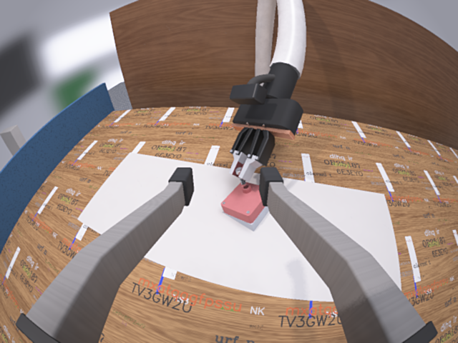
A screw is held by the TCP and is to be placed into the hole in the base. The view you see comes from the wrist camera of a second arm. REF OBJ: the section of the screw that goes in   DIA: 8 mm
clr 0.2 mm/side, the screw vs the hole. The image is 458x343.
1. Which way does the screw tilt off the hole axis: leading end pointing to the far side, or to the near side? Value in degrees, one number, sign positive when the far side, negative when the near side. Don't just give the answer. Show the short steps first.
If it were straight, the screw would be seen about 52° from end-on
It's seen about 52° from end-on
Its rear end leans 52 - 52 = 0°
So: 0

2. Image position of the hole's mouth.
[246, 186]

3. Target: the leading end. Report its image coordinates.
[243, 183]

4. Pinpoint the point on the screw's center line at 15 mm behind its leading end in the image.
[241, 176]

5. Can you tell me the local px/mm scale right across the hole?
0.6

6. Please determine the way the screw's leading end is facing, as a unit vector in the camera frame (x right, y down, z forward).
[0.27, 0.80, 0.54]

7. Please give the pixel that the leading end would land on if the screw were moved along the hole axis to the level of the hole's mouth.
[244, 187]
